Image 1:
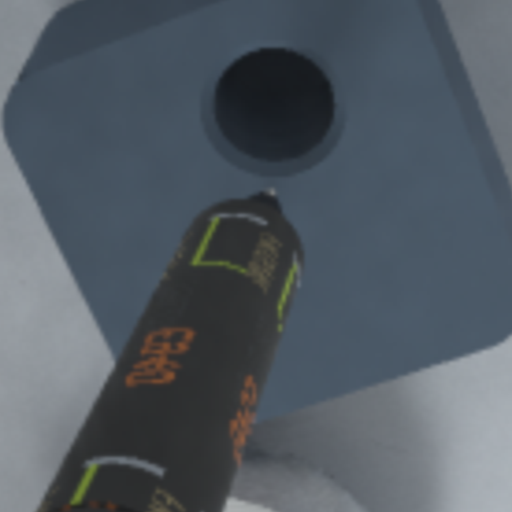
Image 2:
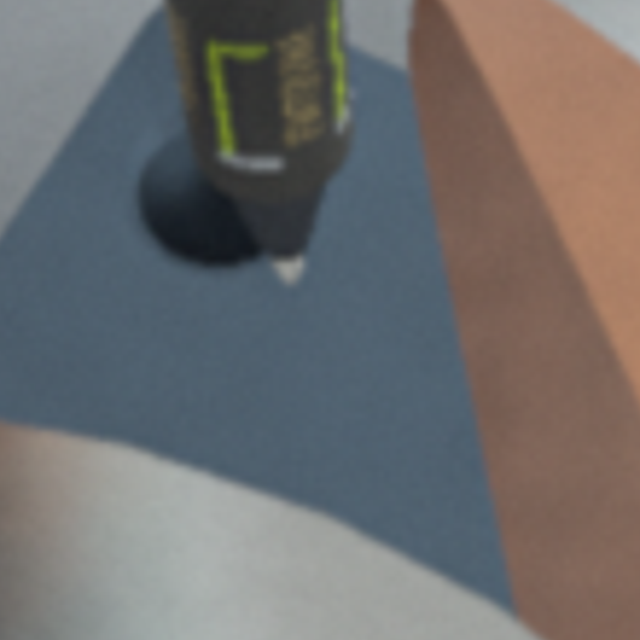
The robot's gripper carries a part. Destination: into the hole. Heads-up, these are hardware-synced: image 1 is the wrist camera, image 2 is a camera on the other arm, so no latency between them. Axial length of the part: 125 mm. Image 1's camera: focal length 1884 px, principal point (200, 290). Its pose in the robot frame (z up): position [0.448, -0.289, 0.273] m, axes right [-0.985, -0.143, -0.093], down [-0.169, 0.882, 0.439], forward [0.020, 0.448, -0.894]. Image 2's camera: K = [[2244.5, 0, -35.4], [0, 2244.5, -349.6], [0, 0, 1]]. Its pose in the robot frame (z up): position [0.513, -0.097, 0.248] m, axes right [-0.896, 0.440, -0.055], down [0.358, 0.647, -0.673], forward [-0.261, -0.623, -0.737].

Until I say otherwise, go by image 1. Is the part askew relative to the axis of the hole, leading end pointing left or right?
Right
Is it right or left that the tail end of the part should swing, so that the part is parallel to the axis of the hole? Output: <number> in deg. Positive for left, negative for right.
-5
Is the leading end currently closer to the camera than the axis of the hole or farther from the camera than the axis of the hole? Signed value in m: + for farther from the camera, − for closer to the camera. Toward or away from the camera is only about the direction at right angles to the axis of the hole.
0.012
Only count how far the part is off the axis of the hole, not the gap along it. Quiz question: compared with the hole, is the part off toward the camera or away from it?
Away from it
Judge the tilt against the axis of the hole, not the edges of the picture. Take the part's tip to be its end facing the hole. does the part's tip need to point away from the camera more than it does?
no
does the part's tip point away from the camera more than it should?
yes
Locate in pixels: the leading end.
(269, 193)
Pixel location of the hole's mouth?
(273, 109)
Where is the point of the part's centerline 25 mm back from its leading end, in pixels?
(245, 251)
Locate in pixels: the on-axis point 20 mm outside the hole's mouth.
(263, 164)
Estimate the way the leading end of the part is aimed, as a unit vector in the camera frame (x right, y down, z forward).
[0.16, -0.34, 0.93]
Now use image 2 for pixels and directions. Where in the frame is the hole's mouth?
(215, 188)
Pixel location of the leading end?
(289, 276)
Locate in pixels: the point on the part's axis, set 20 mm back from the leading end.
(276, 172)
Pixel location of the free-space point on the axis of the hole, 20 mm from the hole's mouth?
(221, 89)
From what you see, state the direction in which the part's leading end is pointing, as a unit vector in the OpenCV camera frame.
[0.17, 0.70, 0.70]
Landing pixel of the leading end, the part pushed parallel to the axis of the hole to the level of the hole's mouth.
(289, 277)
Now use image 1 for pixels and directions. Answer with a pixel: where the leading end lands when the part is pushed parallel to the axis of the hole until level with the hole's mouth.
(269, 193)
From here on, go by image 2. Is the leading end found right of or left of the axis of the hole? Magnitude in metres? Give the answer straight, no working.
0.008 m right
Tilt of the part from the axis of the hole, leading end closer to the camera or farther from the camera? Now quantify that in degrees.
2 degrees closer
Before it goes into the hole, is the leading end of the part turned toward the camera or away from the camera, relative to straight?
toward
